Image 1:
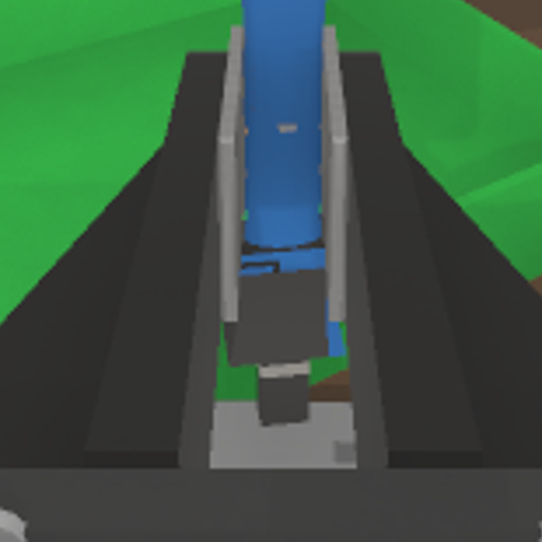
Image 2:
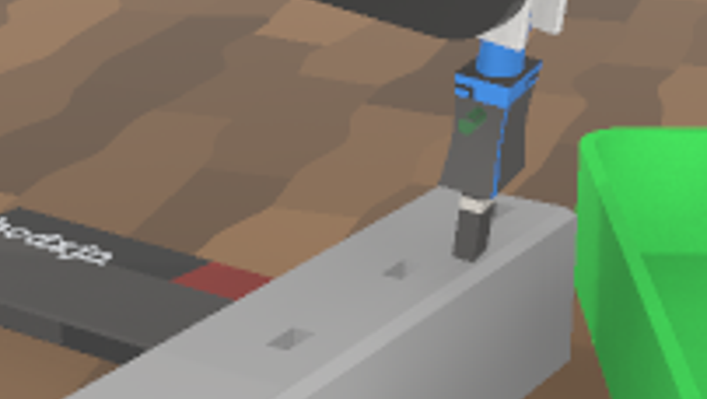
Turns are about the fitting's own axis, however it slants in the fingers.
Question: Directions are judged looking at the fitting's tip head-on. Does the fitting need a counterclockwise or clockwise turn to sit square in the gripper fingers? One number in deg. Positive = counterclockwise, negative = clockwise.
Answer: 9

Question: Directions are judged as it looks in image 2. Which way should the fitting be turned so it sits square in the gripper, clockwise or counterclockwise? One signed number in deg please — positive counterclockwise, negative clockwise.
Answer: -9
